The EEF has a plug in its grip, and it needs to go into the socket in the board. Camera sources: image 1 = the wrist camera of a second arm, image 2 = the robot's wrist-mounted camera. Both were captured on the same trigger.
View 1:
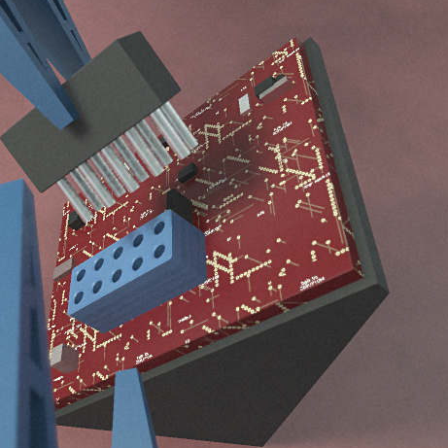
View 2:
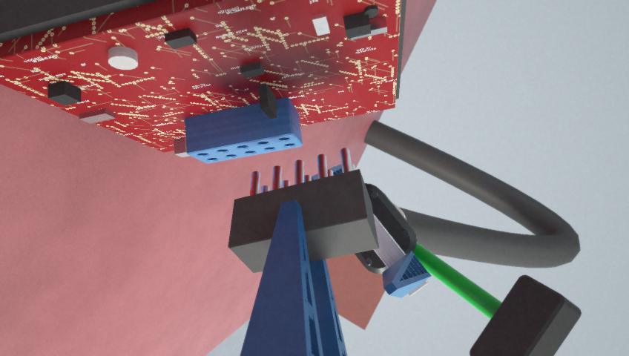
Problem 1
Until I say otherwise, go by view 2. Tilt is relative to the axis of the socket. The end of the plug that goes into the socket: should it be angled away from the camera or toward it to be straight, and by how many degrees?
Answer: Toward the camera, 30°
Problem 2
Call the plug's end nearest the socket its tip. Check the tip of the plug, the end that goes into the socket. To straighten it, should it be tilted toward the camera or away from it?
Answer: Toward the camera
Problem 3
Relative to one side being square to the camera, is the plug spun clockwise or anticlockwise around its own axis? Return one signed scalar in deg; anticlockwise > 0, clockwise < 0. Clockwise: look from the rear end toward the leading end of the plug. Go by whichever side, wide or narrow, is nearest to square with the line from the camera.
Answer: 19
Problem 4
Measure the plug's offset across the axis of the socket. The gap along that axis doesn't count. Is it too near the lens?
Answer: Yes
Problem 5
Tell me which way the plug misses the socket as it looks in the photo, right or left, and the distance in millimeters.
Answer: Right, 19.5 millimeters
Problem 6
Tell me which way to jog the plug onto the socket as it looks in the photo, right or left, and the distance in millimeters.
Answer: Left, 19.5 millimeters
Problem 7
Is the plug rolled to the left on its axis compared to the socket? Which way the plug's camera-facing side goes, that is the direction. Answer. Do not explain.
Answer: yes
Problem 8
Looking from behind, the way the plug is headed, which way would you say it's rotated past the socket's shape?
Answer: Counterclockwise.
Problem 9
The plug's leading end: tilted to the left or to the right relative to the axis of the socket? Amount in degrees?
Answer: 7° right
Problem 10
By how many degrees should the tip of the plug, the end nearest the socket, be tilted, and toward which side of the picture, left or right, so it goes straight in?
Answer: 7° to the left
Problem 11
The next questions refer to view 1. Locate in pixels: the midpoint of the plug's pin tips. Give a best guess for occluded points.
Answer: (139, 184)
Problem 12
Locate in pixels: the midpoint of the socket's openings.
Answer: (116, 263)
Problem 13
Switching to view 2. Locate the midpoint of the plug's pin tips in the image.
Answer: (303, 170)
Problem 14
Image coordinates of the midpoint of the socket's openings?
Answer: (246, 150)
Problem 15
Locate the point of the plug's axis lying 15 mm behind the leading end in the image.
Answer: (303, 204)
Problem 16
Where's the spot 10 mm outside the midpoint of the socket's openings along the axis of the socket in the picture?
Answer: (249, 175)
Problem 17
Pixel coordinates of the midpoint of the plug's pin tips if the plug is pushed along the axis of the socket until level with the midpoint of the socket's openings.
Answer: (298, 134)
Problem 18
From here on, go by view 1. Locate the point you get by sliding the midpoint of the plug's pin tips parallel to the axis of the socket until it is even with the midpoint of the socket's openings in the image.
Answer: (174, 209)
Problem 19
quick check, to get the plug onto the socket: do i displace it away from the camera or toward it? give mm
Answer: away from the camera, 9.4 mm
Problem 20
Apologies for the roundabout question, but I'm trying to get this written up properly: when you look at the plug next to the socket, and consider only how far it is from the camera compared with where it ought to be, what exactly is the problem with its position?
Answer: It's too close to the camera
